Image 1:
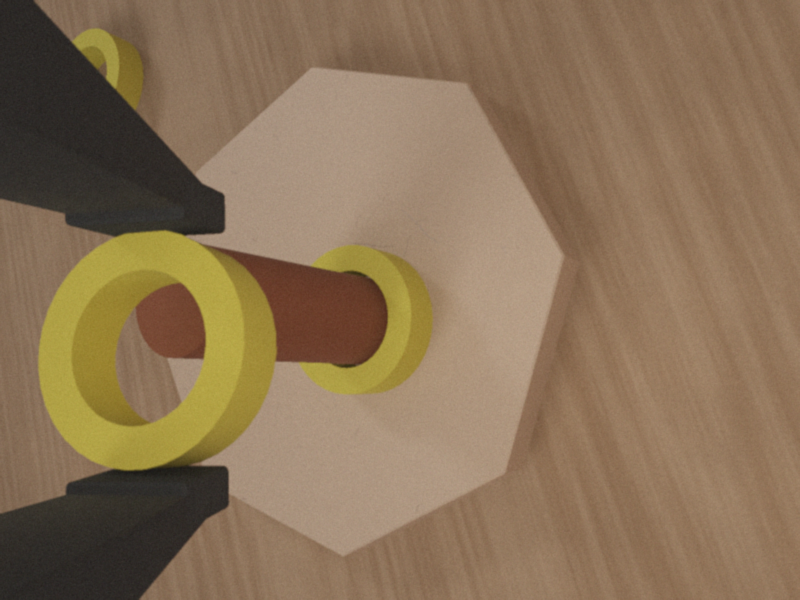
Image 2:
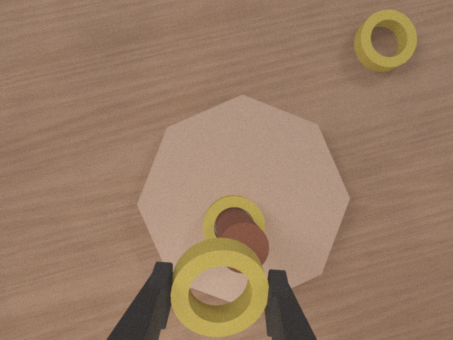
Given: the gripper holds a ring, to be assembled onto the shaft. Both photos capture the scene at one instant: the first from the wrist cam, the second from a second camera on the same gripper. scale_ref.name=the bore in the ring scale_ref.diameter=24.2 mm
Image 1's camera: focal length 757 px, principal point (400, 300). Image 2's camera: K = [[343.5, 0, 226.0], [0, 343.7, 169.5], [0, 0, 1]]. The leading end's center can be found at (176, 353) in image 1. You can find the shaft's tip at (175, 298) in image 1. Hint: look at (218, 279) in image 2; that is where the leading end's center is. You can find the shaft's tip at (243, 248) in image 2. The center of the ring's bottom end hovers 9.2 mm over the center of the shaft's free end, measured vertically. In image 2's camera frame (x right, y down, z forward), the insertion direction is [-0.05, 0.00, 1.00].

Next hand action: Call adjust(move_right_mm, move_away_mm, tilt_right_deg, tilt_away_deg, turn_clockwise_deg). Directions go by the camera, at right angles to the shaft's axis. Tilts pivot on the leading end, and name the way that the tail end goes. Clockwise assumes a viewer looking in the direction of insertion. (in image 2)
adjust(13.6, -7.3, 1, -15, 0)
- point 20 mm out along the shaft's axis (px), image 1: (79, 287)
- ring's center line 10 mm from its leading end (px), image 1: (139, 347)
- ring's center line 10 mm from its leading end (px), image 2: (220, 294)
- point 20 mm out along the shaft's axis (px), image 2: (249, 260)
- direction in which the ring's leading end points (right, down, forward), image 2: [-0.10, -0.25, 0.96]
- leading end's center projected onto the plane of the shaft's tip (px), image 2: (217, 272)
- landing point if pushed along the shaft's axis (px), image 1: (217, 355)
